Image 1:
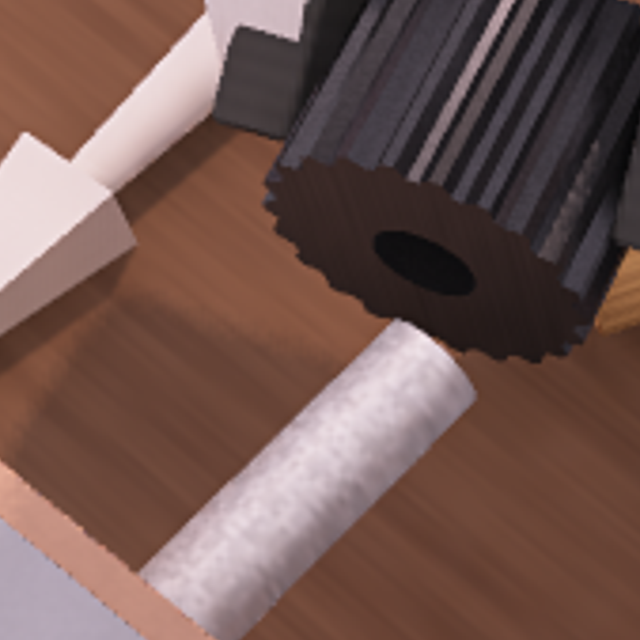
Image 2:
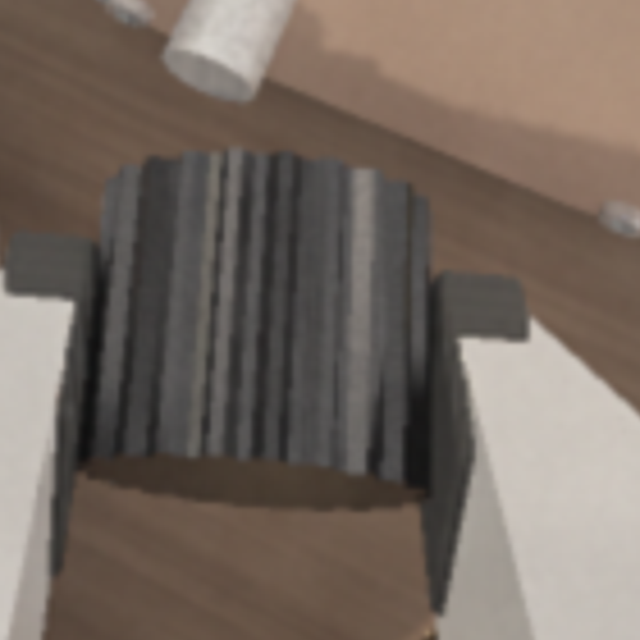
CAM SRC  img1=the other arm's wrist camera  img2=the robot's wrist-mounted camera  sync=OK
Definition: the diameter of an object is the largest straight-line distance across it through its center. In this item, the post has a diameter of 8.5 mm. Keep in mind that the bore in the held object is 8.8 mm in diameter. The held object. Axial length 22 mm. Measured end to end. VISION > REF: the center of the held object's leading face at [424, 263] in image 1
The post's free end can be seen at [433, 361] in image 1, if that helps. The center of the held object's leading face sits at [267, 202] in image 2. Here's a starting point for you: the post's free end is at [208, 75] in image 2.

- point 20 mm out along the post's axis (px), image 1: [612, 183]
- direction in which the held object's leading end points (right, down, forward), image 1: [-0.35, 0.81, -0.48]
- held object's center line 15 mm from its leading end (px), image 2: [256, 387]
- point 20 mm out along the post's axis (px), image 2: [108, 292]
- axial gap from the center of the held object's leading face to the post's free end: 7.0 mm
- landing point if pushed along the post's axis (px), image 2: [297, 130]
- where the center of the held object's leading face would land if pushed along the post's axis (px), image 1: [361, 324]

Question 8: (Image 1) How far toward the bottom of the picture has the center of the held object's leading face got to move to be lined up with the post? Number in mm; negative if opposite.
5.8

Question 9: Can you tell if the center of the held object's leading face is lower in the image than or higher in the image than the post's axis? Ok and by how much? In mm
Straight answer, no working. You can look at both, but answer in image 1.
5.8 mm higher

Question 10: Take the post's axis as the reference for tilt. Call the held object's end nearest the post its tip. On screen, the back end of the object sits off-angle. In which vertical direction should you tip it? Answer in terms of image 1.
Down

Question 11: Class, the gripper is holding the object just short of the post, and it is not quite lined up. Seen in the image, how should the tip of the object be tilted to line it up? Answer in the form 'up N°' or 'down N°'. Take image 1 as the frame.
up 16.7°

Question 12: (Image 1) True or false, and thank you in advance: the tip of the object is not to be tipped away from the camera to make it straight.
False

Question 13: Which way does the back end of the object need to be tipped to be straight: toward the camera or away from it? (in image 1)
The back end needs to be tipped toward the camera.

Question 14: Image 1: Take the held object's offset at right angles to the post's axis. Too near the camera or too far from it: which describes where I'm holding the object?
Too far from it.

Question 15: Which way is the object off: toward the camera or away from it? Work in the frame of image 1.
Away from the camera, 7.3 mm.
